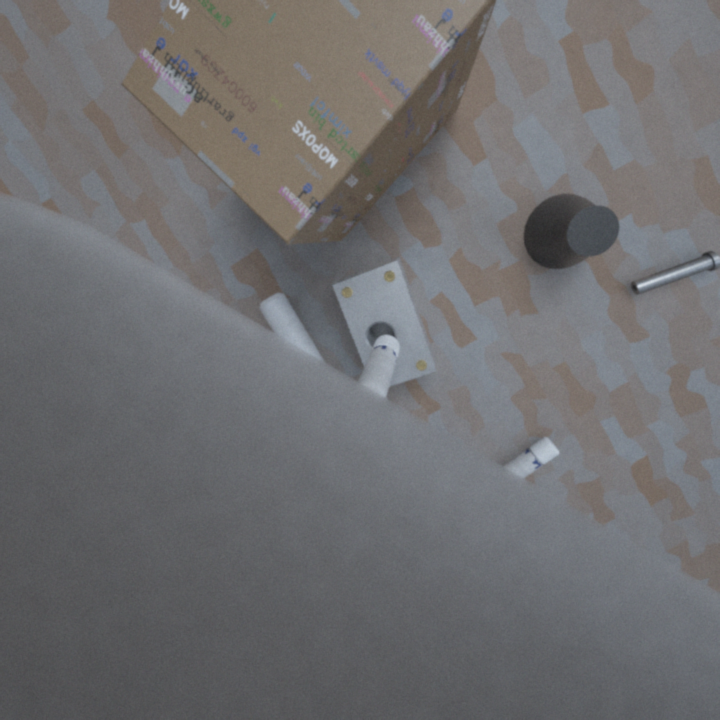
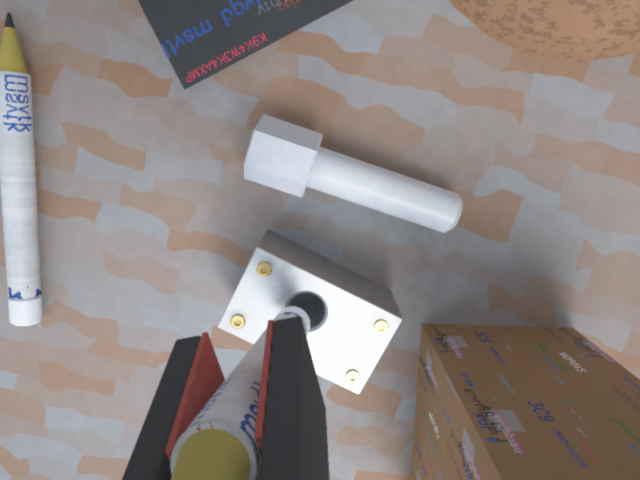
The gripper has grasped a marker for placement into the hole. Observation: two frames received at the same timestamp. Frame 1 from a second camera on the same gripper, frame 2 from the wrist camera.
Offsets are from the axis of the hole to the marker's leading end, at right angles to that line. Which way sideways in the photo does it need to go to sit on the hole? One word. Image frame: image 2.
right
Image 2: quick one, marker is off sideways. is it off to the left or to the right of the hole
to the left
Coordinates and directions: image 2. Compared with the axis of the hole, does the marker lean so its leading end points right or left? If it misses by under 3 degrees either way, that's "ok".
right
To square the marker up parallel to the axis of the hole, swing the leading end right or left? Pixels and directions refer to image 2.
left
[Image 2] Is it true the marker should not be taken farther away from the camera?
Yes
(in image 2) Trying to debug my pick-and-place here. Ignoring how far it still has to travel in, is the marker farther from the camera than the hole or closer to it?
Farther
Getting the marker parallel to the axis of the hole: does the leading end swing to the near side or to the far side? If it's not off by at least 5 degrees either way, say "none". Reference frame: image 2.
near side
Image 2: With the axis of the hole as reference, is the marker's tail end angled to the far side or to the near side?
near side
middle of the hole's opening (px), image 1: (380, 337)
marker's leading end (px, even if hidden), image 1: (387, 346)
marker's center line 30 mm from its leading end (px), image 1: (375, 378)
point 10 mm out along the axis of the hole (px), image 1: (379, 342)
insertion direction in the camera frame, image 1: [0.12, -0.29, 0.95]
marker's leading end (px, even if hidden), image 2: (292, 323)
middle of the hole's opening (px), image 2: (306, 311)
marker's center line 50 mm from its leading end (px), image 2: (267, 368)
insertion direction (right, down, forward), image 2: [0.01, -0.21, 0.98]
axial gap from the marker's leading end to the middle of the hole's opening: 8 mm
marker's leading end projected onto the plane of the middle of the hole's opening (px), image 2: (294, 314)
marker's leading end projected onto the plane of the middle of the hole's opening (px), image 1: (388, 341)
